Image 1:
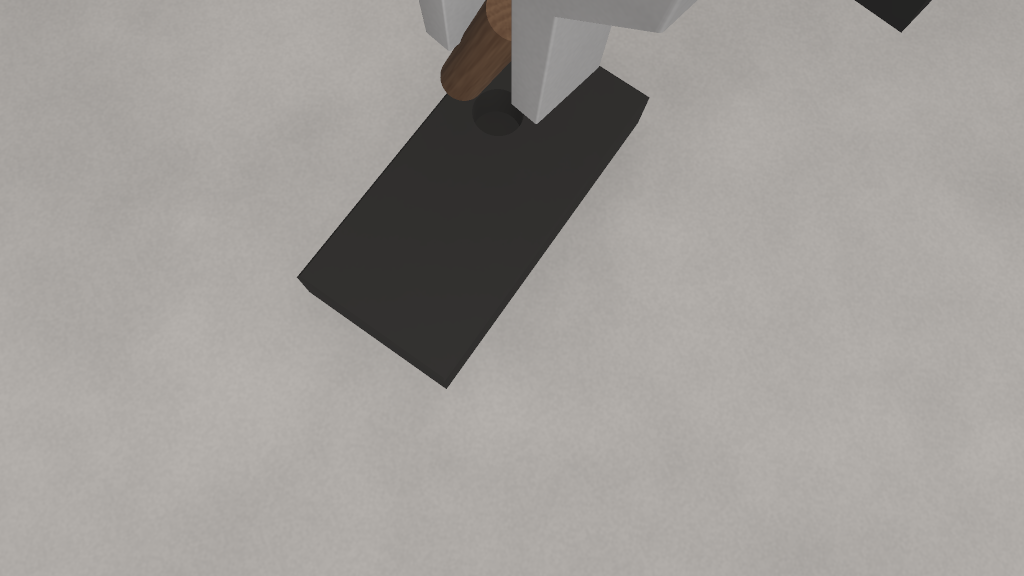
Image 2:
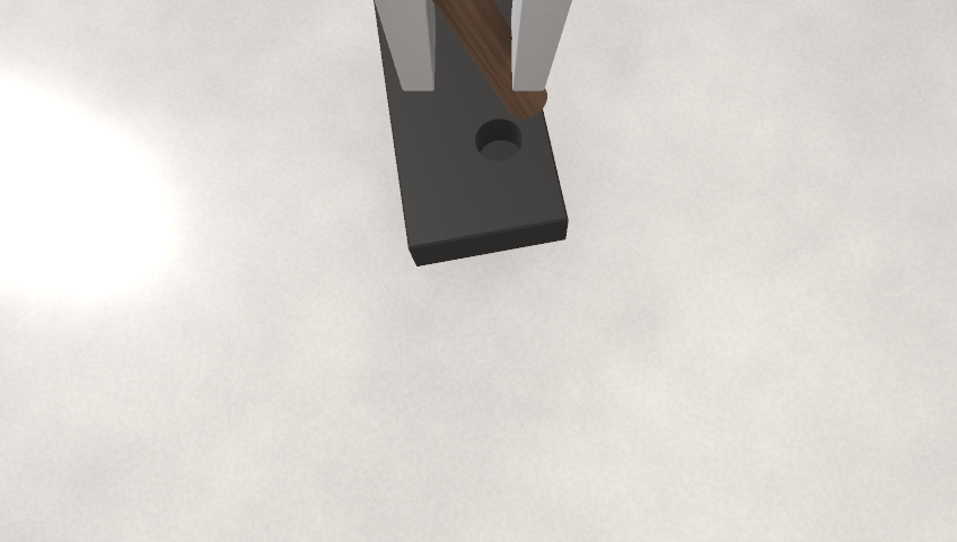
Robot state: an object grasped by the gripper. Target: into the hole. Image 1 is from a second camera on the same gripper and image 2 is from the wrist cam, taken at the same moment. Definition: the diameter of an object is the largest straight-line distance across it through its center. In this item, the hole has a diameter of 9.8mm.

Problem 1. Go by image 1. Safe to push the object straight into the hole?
No. Swing the object's back end 13° to the left and 16° away from the viewer, pivoting on its tip. Shift the object 0.0065 m to the right and 0.0018 m toward the viewer. Then push it straight in.
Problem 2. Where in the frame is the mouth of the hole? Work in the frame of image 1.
(498,112)
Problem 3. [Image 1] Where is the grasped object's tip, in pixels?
(462,77)
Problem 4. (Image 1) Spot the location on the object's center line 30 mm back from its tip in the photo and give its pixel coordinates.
(507,20)
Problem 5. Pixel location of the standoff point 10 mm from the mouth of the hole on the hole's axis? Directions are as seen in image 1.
(499,84)
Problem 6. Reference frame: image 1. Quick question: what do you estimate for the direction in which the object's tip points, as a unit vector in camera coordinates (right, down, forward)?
[-0.27, -0.02, 0.96]
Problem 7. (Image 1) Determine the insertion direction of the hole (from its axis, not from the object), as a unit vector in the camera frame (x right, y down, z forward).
[-0.05, 0.26, 0.97]
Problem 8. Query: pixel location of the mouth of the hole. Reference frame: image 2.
(498,139)
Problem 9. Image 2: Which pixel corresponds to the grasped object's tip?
(527,100)
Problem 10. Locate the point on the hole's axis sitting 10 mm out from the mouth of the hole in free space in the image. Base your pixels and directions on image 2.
(496,112)
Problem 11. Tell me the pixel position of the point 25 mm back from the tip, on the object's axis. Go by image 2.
(473,15)
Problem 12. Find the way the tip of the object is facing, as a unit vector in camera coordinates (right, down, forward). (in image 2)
[0.42, 0.33, 0.85]
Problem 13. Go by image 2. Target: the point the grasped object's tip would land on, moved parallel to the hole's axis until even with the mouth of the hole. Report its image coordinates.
(527,124)
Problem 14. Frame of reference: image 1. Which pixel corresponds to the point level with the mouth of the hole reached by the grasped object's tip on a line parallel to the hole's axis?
(463,102)
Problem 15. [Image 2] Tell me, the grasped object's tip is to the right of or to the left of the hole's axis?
right
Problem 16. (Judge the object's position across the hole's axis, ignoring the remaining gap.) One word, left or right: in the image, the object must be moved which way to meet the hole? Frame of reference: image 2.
left
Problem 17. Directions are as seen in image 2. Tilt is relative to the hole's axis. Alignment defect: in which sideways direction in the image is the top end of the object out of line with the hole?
Left
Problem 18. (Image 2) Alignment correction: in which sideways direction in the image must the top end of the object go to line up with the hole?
Right
